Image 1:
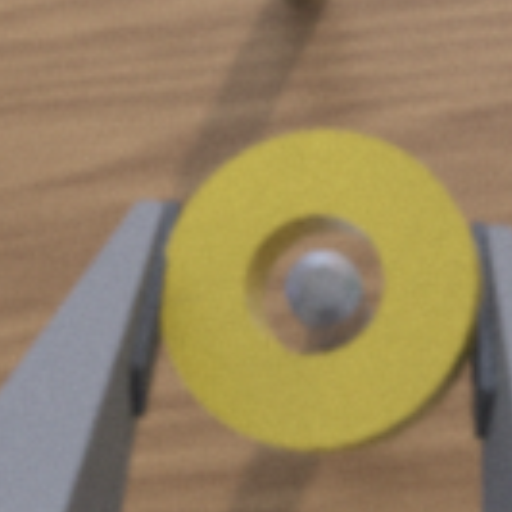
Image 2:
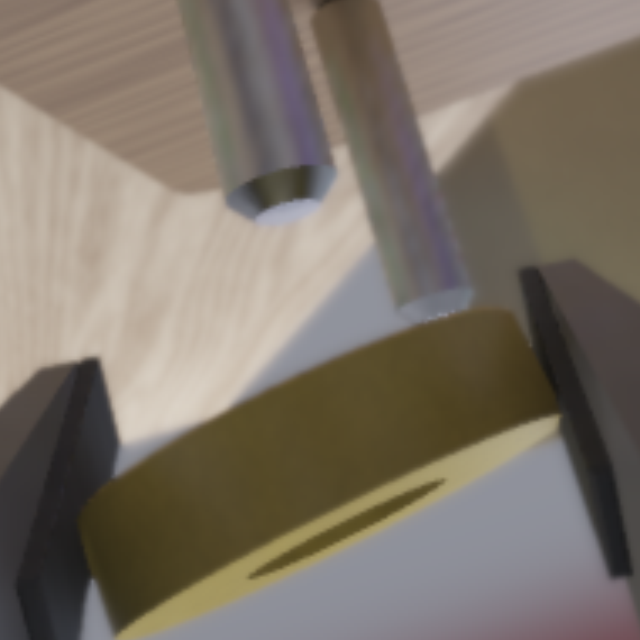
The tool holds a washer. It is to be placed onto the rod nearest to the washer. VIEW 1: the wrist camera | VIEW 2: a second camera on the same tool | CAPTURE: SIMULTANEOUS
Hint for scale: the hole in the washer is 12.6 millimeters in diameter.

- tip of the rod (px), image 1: (321, 286)
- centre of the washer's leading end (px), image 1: (330, 297)
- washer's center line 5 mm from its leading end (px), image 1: (317, 287)
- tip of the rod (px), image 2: (288, 213)
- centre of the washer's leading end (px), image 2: (301, 416)
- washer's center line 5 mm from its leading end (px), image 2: (336, 500)
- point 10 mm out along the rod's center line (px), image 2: (327, 364)
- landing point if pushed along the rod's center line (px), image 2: (250, 209)
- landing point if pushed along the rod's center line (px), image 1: (340, 316)
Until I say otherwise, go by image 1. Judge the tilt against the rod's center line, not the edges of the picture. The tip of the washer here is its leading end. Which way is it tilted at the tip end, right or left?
right
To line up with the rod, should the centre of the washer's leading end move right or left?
left
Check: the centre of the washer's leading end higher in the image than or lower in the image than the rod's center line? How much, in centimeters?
lower, 0.31 cm
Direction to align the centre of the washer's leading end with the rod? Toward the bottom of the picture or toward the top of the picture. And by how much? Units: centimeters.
up, 0.31 cm
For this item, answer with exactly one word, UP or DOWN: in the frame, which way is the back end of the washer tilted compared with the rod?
UP
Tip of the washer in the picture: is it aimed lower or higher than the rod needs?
lower
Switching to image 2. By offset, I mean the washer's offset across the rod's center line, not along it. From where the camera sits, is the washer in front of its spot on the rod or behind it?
in front
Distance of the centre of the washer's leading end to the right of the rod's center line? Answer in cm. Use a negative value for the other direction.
-0.23
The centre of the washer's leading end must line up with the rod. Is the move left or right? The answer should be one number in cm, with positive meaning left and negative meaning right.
-0.23
